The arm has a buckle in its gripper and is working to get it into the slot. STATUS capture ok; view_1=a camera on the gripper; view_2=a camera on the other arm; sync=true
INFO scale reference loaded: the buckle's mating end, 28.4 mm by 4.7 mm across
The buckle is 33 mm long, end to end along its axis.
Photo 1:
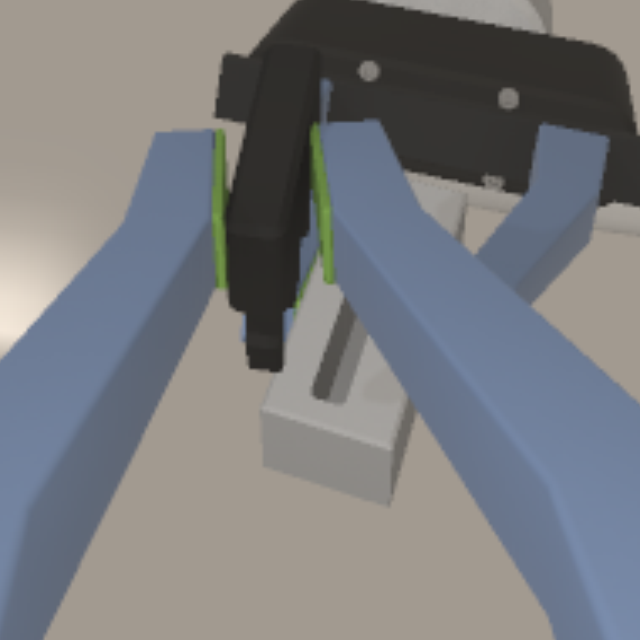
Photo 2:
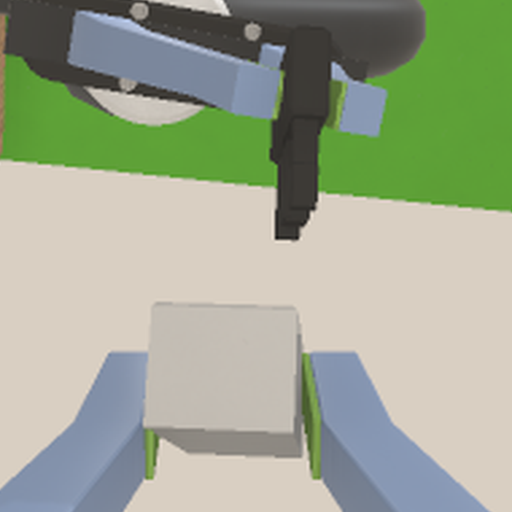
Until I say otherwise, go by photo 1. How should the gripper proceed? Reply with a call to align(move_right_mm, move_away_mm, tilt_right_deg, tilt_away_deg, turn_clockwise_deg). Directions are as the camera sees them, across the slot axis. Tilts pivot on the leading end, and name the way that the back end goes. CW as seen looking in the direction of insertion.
align(10.8, 11.8, 0, -1, 9)

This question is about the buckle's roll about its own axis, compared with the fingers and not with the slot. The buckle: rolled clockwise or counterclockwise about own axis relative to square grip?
clockwise
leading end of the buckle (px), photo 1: [280, 291]
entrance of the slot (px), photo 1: [353, 321]
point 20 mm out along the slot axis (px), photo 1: [354, 243]
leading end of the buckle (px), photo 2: [294, 224]
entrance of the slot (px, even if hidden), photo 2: [247, 341]
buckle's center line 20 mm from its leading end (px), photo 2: [298, 123]
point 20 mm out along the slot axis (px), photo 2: [252, 226]
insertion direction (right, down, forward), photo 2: [-0.05, 0.96, -0.29]
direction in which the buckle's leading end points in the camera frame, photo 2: [-0.05, 0.96, -0.27]
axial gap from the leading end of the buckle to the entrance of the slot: 24.8 mm
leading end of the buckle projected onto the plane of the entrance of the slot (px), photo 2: [290, 356]
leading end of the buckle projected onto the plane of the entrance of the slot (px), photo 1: [284, 388]

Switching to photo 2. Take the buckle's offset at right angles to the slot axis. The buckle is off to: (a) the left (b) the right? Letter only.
b
